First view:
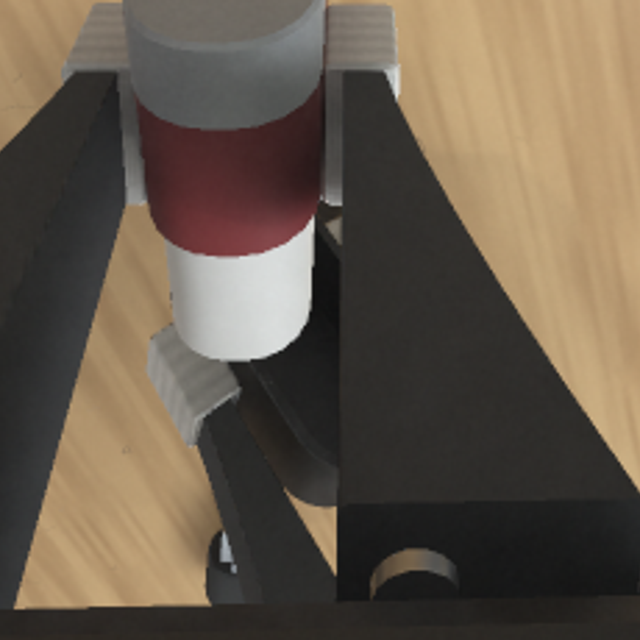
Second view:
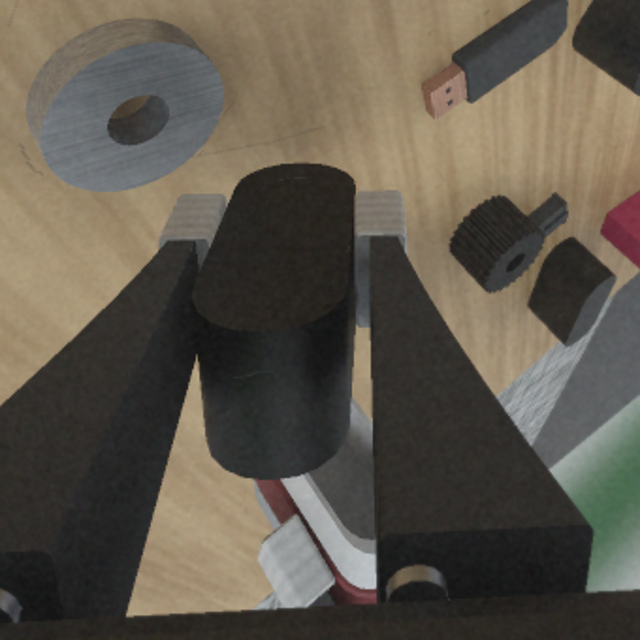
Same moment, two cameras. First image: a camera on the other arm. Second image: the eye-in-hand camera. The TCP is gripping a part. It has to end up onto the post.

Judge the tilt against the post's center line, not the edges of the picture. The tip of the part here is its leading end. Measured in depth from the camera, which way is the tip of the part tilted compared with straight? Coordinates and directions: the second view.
Toward the camera
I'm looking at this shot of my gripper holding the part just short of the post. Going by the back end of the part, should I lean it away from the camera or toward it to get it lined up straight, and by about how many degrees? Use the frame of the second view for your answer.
Toward the camera, 20°
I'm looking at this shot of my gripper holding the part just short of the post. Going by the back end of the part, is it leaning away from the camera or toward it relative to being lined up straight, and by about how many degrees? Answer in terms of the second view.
Away from the camera, 20°
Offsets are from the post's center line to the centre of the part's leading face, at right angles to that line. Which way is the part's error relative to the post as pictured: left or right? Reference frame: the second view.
Left
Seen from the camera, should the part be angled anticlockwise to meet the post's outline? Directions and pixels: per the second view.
Yes
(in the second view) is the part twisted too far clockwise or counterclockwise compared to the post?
clockwise
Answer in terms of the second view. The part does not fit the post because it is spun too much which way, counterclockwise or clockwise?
clockwise
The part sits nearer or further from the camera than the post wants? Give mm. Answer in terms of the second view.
Further, 1.7 mm.
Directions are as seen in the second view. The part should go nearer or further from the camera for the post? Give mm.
Nearer, 1.7 mm.
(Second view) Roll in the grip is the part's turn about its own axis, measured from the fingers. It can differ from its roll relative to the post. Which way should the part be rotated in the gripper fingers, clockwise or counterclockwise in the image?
Counterclockwise
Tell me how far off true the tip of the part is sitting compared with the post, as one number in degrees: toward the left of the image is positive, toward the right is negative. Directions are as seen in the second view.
-3°
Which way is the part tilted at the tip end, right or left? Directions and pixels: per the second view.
Right
